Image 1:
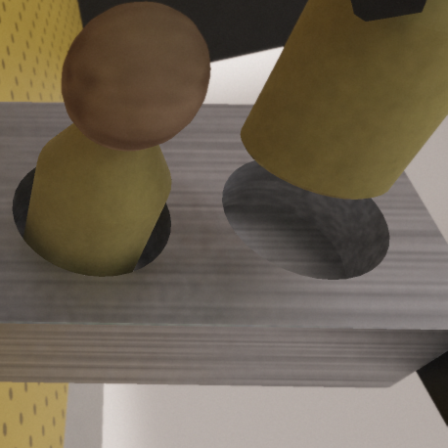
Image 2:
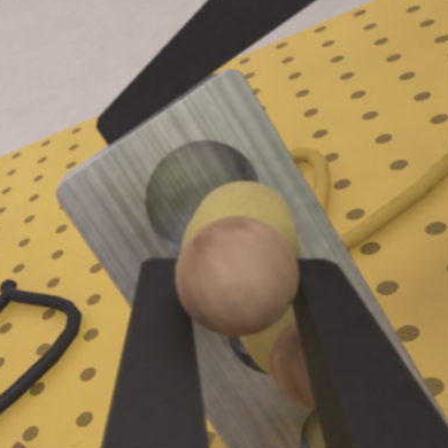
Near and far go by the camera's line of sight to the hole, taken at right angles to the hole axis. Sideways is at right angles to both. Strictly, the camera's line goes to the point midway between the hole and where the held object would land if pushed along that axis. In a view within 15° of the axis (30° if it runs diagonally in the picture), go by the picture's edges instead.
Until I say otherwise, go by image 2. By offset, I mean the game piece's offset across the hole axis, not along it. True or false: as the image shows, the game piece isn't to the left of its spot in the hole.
True
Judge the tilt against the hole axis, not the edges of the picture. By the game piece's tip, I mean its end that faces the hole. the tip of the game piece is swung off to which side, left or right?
right
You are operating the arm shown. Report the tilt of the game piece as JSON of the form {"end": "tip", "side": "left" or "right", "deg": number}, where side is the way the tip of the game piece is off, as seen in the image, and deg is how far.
{"end": "tip", "side": "right", "deg": 13}
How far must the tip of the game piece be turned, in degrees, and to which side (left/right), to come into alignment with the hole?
13 degrees, left
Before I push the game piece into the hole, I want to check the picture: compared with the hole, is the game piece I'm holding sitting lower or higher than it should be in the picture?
lower
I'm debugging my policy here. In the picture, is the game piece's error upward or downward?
Downward
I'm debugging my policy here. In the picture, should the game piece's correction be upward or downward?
Upward
